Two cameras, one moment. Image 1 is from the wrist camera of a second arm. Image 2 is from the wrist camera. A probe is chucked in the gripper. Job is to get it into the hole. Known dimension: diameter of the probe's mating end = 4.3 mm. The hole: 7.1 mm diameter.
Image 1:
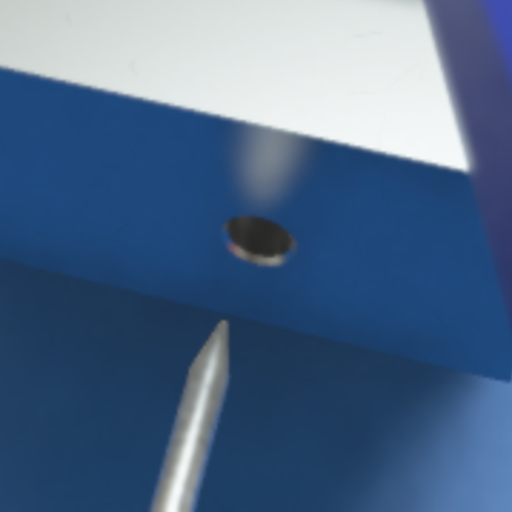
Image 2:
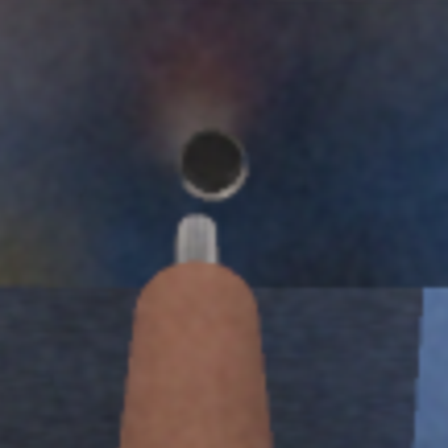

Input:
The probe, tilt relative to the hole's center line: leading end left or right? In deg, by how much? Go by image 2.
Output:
0°

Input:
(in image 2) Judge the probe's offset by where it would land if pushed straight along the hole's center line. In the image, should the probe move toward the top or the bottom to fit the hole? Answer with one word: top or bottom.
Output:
top

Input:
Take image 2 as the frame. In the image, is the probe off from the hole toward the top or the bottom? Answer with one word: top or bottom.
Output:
bottom

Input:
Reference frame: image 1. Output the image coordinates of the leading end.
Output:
(223, 321)

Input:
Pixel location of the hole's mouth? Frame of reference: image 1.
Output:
(258, 240)

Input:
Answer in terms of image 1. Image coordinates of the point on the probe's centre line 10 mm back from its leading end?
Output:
(201, 403)

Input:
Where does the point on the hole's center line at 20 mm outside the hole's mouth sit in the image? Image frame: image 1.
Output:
(215, 402)

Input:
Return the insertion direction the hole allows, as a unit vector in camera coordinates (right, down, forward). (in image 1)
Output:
[0.27, -0.63, 0.73]

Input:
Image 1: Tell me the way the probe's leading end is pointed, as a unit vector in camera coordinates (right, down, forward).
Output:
[0.27, -0.63, 0.73]

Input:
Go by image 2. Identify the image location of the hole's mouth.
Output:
(212, 164)

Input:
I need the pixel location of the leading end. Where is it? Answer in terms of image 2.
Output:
(196, 218)

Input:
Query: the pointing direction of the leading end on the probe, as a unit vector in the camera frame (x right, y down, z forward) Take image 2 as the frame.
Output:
[0.00, -0.42, 0.91]

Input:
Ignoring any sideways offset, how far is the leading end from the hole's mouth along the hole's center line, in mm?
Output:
8.0 mm

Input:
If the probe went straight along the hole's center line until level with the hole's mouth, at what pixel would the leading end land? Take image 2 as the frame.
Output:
(197, 201)

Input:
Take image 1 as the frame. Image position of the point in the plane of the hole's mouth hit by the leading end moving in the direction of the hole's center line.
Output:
(240, 260)

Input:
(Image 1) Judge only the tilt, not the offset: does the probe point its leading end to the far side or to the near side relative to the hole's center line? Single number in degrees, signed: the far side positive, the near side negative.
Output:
0
